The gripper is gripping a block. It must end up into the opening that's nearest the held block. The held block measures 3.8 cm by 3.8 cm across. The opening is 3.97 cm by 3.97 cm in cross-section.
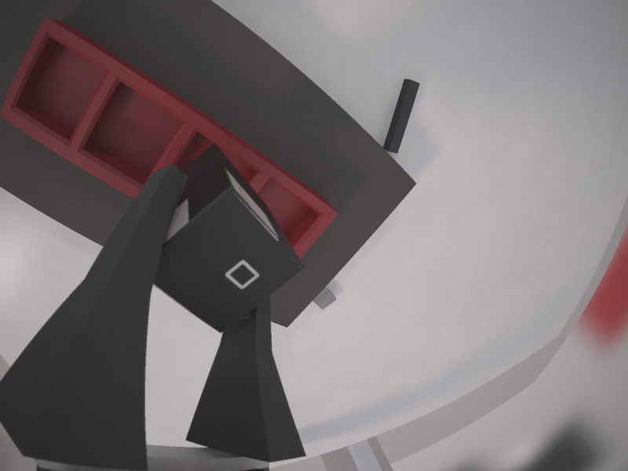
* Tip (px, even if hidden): (208, 200)
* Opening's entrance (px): (207, 183)
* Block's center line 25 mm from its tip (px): (213, 223)
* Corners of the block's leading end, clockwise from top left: (152, 198), (214, 144), (262, 202), (205, 249)
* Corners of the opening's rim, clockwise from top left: (197, 132), (258, 173), (217, 229), (156, 194)
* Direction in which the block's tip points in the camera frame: [-0.36, -0.47, 0.81]
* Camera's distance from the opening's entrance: 17.1 cm
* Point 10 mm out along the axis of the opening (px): (207, 190)
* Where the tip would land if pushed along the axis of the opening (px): (207, 181)
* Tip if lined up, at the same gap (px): (208, 202)
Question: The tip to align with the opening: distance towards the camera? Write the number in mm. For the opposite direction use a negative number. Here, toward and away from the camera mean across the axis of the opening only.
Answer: -1.3
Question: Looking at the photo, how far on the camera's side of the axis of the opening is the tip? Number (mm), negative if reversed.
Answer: 1.3
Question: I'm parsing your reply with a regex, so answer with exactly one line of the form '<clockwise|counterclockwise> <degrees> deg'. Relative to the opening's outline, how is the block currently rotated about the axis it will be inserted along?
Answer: clockwise 16 deg
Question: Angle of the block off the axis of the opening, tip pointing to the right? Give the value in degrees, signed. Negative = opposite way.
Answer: -3
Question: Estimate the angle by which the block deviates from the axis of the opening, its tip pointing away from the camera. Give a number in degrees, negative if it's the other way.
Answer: 2
